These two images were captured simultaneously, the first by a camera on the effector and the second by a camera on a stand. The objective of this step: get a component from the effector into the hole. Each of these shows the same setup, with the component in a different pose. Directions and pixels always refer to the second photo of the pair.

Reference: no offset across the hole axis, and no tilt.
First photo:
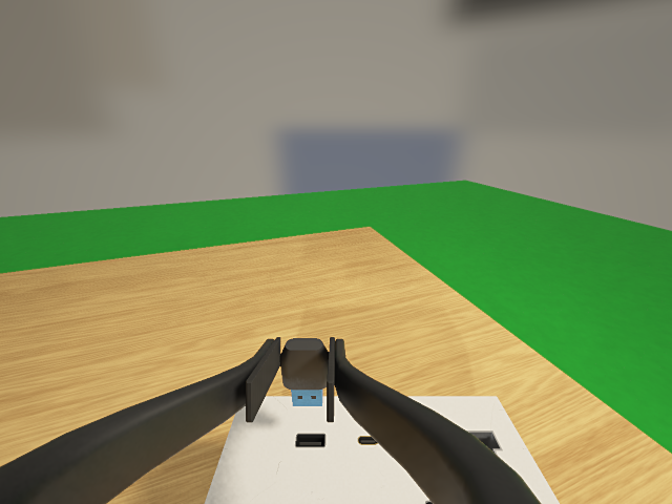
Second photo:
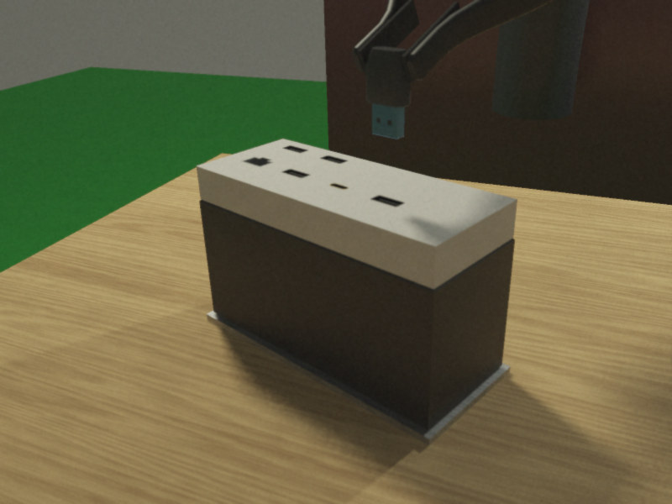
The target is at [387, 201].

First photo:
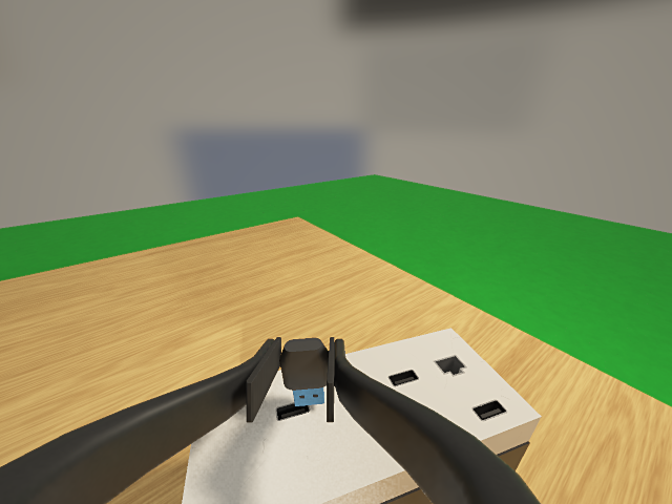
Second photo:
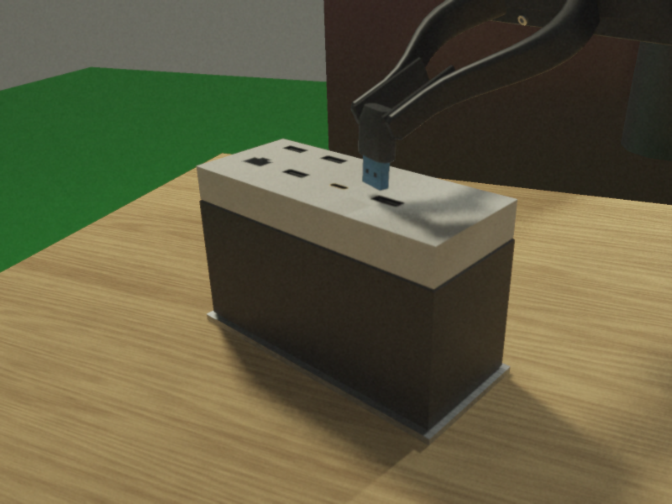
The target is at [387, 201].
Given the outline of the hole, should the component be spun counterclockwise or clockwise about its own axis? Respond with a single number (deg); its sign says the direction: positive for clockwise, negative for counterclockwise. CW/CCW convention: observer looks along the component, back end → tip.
-13
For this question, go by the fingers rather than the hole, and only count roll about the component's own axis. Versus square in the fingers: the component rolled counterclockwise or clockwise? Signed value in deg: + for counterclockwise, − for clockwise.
4
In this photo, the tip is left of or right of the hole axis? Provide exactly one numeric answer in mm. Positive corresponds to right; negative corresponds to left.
-4.8
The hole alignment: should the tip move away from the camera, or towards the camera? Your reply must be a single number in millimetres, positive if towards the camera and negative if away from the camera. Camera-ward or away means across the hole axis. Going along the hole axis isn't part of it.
5.4
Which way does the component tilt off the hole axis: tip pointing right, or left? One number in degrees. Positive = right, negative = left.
-2
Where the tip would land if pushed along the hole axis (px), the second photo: [375, 195]

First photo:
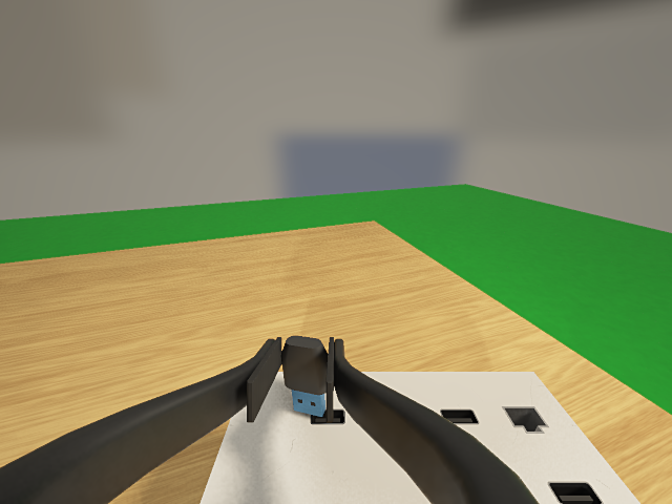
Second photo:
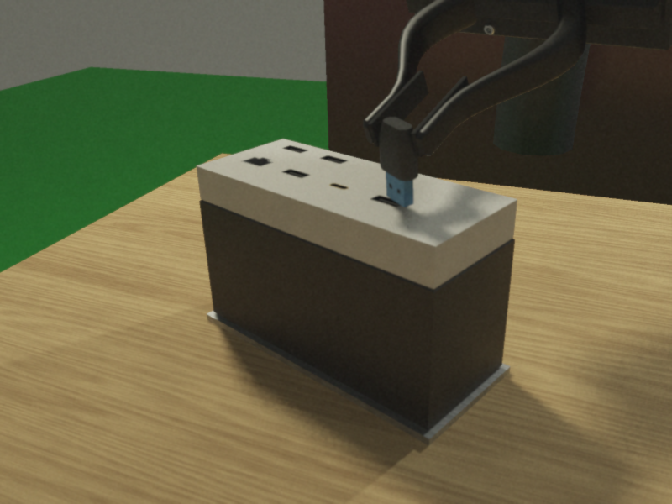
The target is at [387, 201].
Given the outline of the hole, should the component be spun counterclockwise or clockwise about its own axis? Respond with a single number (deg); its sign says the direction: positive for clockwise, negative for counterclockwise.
-17
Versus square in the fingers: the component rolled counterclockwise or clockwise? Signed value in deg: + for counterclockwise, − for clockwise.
-17
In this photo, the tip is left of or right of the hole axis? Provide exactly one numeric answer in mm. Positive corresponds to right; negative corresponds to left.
4.8
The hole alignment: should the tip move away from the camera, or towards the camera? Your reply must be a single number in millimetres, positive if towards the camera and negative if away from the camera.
-5.4
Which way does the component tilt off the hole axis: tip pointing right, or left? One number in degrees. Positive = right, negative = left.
3
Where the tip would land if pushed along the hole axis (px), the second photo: [399, 206]

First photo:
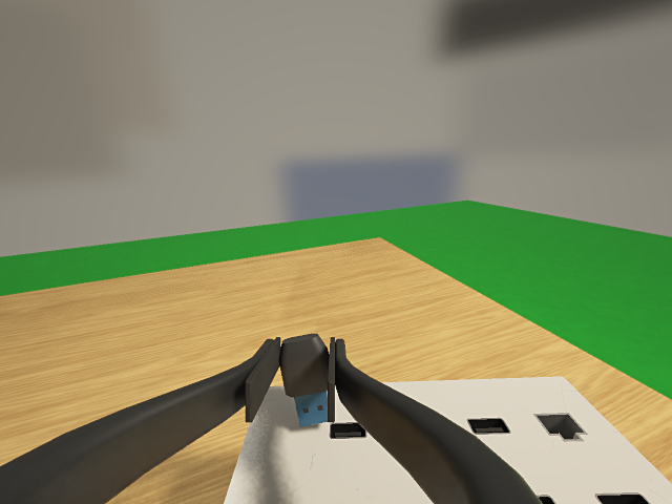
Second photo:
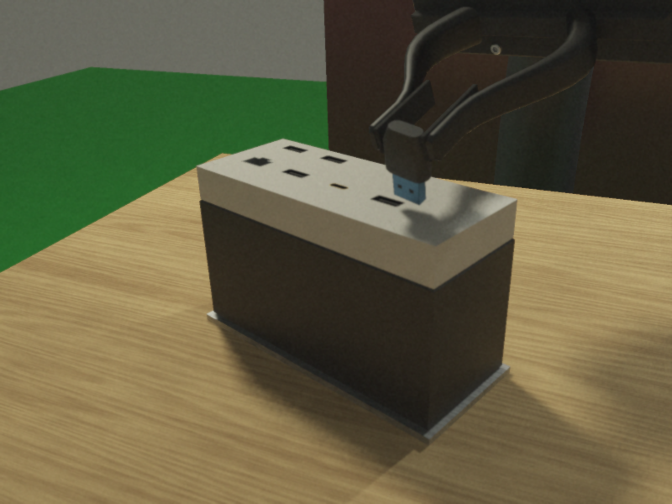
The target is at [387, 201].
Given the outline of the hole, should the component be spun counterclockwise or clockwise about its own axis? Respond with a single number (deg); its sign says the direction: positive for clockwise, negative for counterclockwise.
1
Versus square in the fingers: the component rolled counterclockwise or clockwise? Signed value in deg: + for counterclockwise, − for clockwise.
-1
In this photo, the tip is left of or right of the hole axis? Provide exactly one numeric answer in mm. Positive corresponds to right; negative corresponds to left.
8.6
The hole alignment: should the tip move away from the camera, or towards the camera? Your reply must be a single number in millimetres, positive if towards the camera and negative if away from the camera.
-7.5
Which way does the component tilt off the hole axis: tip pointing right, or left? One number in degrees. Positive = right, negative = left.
4
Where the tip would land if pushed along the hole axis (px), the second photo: [409, 208]
